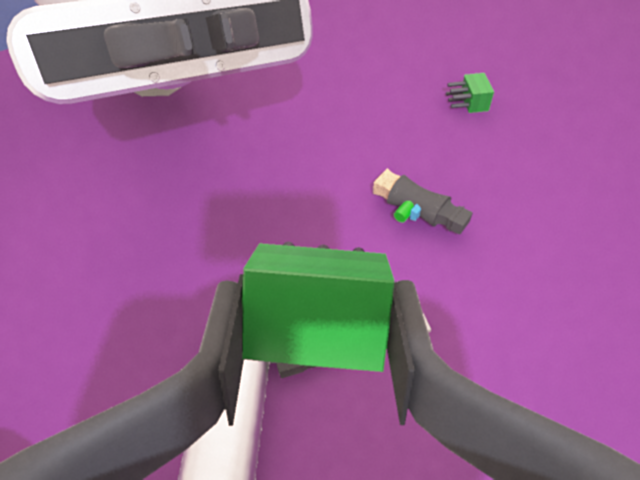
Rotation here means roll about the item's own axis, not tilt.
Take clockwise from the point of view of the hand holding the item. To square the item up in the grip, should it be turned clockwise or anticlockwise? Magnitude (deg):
4.0 degrees anticlockwise
